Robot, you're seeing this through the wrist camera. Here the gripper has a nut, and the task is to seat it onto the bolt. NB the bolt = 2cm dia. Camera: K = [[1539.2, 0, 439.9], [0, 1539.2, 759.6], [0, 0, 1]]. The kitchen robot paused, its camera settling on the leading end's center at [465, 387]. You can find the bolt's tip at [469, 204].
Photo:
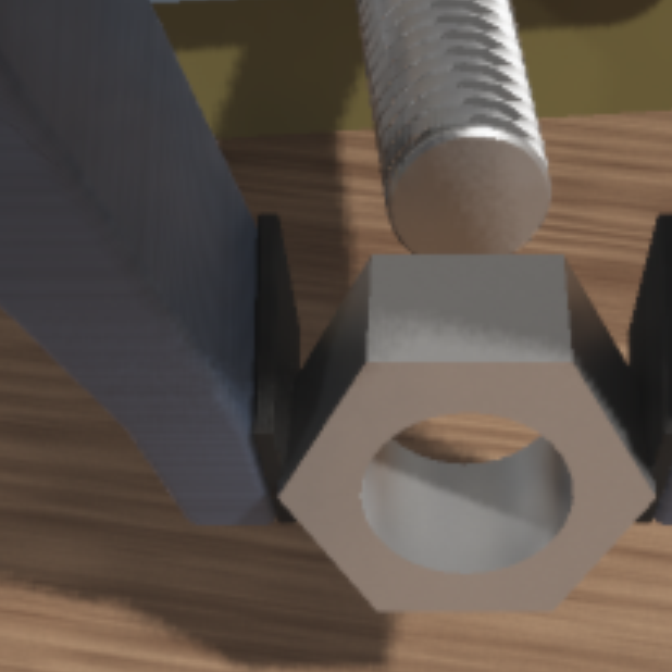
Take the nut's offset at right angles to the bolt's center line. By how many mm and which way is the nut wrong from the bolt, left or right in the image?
4 mm left
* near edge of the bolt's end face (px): [459, 137]
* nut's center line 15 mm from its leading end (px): [466, 483]
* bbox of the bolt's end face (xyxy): [392, 136, 547, 267]
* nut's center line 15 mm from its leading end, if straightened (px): [483, 494]
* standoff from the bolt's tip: 30 mm
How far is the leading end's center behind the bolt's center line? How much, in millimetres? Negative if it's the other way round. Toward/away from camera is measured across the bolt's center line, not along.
-2
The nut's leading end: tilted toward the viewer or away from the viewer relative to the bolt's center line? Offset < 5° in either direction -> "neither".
away
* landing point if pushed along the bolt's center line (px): [434, 200]
